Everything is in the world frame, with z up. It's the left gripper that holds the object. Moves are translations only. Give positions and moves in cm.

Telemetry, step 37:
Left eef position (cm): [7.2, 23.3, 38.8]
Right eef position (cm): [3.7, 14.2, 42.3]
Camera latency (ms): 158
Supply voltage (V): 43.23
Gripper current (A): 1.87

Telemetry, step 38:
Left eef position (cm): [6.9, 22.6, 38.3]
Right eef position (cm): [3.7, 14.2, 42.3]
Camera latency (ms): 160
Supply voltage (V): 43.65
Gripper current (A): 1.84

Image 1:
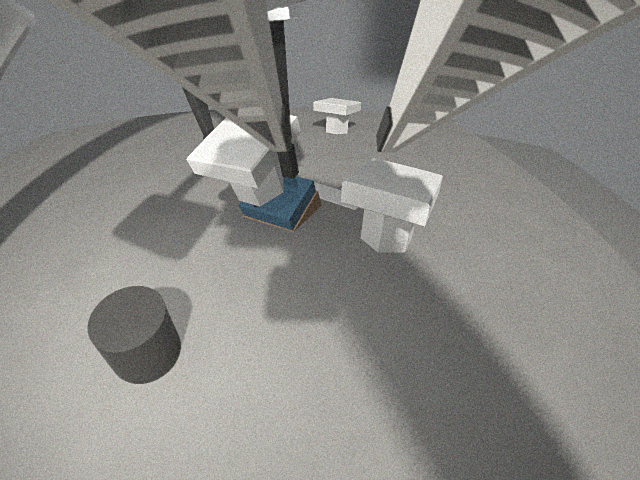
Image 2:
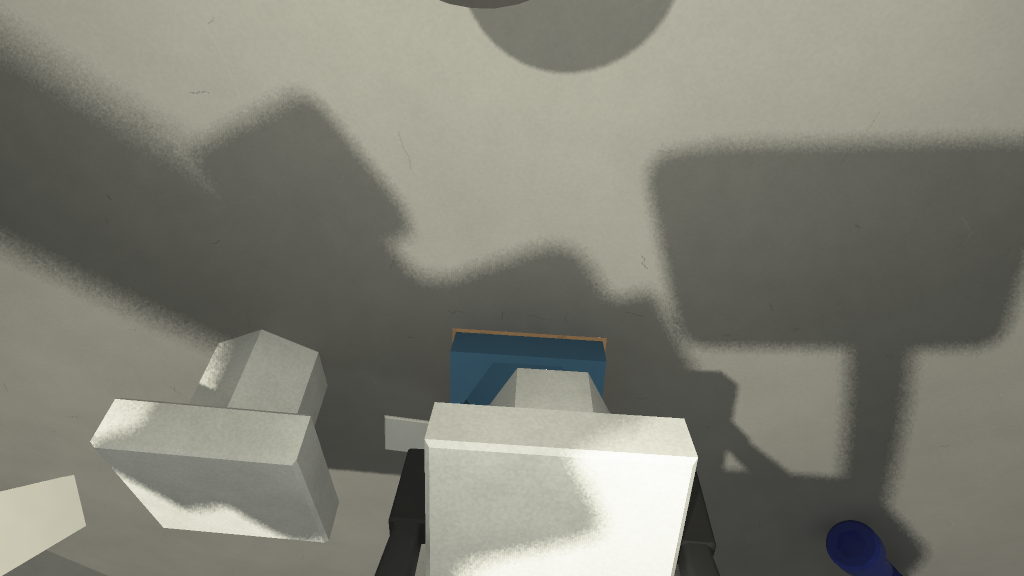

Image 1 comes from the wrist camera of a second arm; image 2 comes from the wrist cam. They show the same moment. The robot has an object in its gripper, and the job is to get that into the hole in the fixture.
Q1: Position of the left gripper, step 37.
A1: [7.2, 23.3, 38.8]
